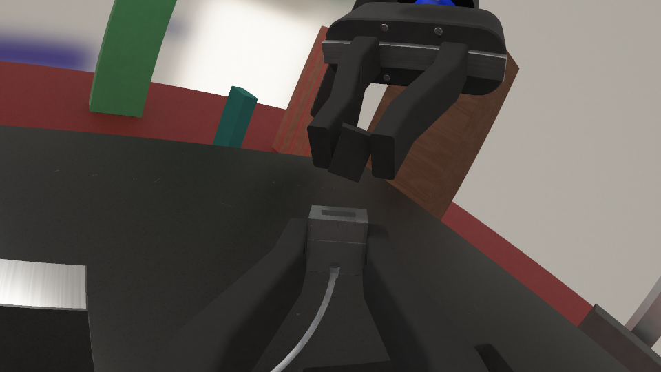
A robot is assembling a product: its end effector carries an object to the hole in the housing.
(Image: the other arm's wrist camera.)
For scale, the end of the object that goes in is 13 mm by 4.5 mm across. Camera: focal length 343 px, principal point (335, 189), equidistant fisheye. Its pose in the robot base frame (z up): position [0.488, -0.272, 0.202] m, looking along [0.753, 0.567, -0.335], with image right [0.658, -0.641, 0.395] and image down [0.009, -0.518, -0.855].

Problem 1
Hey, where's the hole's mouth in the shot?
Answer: (338, 213)
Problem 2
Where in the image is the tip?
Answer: (343, 175)
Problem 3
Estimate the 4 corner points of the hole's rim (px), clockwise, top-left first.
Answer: (322, 209), (355, 212), (355, 217), (321, 214)
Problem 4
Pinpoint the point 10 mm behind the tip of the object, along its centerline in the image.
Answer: (352, 153)
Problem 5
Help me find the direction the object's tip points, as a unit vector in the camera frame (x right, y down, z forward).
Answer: [-0.32, 0.82, 0.47]
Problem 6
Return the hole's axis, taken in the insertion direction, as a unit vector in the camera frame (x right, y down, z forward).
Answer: [-0.07, 0.95, 0.31]
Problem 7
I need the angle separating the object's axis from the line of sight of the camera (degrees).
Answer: 65°
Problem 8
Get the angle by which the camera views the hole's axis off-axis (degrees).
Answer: 68°
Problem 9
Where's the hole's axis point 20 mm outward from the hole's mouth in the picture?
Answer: (342, 165)
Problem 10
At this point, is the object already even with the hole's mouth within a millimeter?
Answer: No
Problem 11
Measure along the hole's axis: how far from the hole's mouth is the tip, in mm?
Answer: 15.3 mm
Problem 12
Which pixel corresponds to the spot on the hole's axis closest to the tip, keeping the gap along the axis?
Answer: (341, 176)
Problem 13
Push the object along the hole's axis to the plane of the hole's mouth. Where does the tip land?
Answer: (340, 211)
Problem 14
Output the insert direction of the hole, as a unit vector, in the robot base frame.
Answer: [0.20, -0.27, -0.94]
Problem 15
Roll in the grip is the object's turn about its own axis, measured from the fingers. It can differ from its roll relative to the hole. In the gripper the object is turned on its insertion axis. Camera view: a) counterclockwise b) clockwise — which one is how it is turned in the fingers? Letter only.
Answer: a
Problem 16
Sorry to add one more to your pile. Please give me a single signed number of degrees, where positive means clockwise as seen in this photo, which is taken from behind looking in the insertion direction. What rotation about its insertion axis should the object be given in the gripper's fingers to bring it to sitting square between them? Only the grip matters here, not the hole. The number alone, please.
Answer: 17
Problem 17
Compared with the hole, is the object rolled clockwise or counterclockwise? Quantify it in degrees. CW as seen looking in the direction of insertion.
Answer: Clockwise, 3°
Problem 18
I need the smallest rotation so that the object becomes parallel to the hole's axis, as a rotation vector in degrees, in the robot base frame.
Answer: [-18, -3, -3]
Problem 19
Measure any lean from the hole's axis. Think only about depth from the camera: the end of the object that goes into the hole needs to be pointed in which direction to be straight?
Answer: Toward the camera
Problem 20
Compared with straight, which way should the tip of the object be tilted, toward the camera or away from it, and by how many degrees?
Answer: Toward the camera, 11°
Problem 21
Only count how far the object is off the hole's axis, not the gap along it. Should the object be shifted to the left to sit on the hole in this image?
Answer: Yes
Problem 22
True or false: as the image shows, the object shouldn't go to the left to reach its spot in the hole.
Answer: False
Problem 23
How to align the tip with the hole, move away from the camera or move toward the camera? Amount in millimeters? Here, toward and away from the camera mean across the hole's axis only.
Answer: Toward, 2.6 mm
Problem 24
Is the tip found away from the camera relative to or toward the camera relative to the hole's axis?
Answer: Away
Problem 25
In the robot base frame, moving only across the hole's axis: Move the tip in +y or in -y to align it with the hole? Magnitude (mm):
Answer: -y, 1.3 mm
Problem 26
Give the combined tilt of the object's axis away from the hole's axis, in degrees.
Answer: 19°
